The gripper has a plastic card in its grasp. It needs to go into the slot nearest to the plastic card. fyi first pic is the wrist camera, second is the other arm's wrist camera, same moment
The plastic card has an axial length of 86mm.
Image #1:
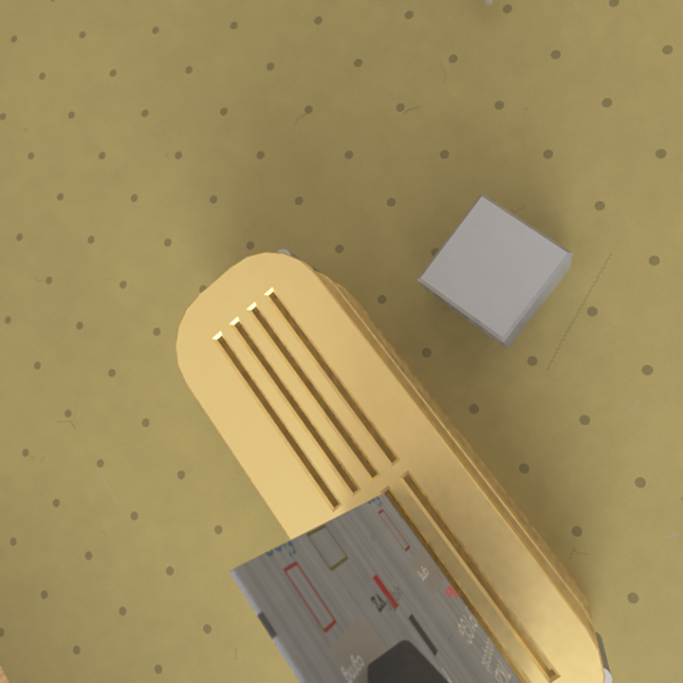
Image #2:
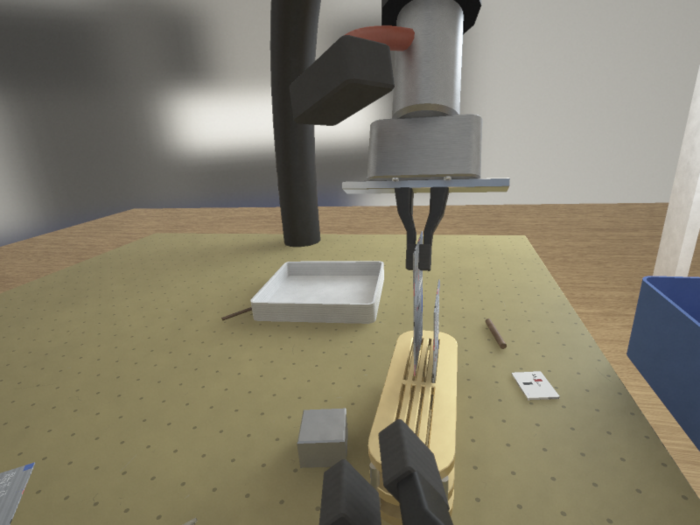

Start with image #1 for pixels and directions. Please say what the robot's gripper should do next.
It's lined up and straight, so push it straight in.
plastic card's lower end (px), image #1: (453, 590)
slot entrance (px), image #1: (454, 587)
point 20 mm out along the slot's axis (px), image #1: (442, 610)
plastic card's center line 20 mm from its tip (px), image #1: (441, 614)
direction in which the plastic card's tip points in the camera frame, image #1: [0.27, 0.10, 0.96]
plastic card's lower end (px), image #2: (418, 354)
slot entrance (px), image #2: (418, 357)
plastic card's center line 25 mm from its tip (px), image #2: (418, 323)
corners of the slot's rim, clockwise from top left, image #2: (420, 338), (423, 338), (415, 379), (413, 379)
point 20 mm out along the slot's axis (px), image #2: (418, 333)
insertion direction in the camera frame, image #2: [0.06, 0.94, 0.34]
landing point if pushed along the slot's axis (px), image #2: (418, 357)
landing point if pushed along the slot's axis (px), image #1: (454, 587)
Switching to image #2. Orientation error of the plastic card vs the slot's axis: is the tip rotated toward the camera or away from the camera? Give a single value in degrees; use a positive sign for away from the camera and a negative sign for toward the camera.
0
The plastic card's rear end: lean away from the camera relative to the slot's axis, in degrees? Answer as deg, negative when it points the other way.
0
